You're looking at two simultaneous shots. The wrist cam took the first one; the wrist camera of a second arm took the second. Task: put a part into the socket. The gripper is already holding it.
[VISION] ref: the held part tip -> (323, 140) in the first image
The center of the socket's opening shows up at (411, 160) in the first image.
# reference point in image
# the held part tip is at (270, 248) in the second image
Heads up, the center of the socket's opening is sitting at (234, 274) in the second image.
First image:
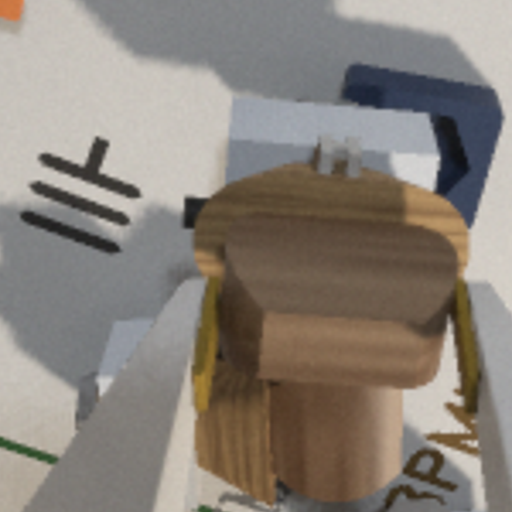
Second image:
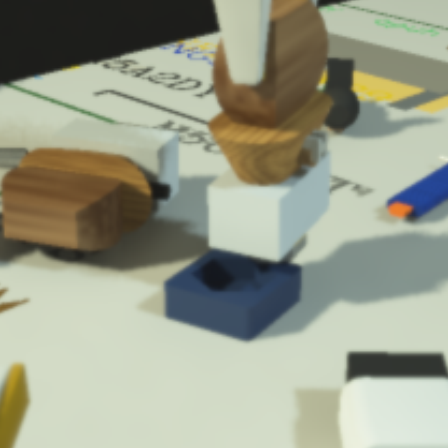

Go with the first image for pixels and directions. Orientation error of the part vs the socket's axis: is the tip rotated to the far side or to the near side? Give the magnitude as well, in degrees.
near side, 1 degree
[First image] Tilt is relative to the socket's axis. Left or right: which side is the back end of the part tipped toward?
Right
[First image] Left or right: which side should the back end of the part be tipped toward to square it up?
Left
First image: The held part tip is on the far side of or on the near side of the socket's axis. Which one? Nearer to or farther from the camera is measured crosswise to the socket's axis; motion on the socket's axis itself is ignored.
near side
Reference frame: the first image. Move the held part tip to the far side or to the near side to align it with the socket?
far side
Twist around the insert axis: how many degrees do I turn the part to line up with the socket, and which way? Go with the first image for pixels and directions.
5°, clockwise
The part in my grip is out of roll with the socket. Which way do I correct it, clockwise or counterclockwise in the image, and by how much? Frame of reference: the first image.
Clockwise, by 5°.
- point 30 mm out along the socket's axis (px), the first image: (421, 244)
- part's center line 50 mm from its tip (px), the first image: (335, 297)
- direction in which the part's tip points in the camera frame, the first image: [-0.02, -0.50, 0.86]
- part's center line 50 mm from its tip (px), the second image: (272, 60)
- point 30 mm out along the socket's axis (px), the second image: (236, 160)
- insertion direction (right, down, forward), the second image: [-0.04, 0.88, 0.48]
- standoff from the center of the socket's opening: 1.3 mm
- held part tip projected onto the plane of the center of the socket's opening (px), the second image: (270, 252)
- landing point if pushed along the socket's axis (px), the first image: (323, 136)
